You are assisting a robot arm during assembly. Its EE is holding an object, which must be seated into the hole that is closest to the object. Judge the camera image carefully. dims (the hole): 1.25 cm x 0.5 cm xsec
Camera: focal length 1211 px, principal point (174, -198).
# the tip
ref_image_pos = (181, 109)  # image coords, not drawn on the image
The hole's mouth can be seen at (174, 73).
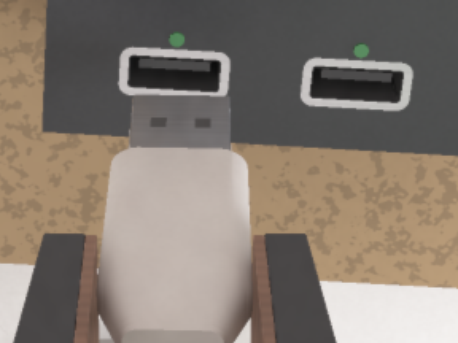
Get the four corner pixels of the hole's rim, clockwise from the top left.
(129, 54), (221, 60), (218, 92), (127, 87)
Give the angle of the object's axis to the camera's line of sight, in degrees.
37°
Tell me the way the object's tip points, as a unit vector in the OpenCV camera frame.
[0.03, -0.38, 0.92]
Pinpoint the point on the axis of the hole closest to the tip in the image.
(174, 125)
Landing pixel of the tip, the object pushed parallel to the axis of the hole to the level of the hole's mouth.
(181, 58)
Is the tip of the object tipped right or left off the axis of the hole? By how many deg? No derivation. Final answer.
Right, 2°
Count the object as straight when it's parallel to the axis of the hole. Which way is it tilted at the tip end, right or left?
right
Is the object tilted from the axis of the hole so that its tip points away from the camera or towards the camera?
Towards
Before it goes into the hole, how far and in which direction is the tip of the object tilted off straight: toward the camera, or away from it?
5° toward the camera
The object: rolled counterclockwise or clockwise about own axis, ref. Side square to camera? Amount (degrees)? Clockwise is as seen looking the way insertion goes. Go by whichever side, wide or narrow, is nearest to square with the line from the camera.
Counterclockwise, 2°
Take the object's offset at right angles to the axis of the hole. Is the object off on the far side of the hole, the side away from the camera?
No
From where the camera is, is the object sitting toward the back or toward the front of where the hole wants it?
front
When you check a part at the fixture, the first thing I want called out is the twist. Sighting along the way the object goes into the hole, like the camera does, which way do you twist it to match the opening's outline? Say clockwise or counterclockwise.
clockwise
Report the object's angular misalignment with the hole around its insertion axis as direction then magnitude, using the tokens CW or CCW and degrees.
CCW 4
